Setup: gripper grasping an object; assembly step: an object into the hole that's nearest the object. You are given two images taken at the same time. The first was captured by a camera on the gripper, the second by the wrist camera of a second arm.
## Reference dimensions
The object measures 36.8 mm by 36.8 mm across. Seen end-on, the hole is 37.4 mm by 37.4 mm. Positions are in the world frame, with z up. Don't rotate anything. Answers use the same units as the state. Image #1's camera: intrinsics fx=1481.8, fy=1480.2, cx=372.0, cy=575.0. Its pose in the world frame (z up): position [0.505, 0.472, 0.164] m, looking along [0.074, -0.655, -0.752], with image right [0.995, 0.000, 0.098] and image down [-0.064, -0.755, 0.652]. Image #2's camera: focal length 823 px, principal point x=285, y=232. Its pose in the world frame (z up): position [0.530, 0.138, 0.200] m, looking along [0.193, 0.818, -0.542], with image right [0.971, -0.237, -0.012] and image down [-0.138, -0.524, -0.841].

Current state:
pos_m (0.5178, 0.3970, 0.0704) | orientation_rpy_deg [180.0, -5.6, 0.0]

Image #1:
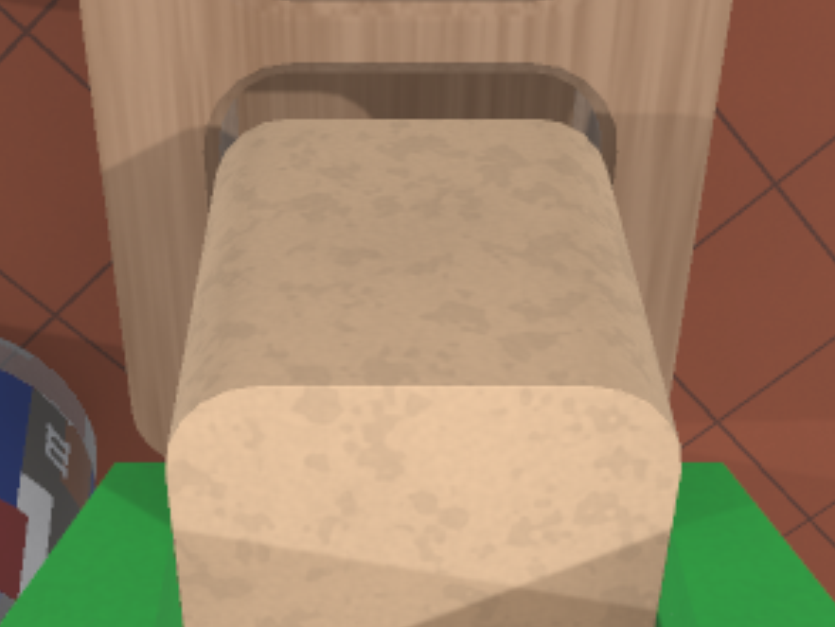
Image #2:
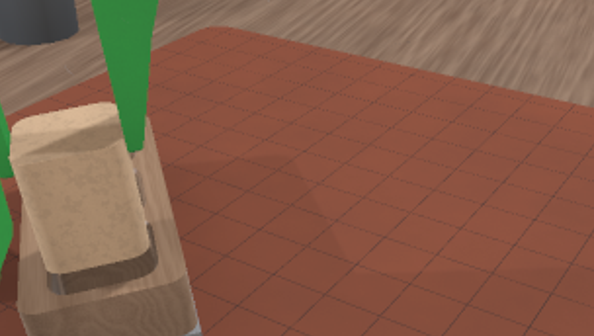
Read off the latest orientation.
[180.0, -5.6, 0.0]
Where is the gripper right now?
(0.5178, 0.3970, 0.0704)
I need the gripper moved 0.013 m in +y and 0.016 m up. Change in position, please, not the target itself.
(0.0000, 0.0130, 0.0160)
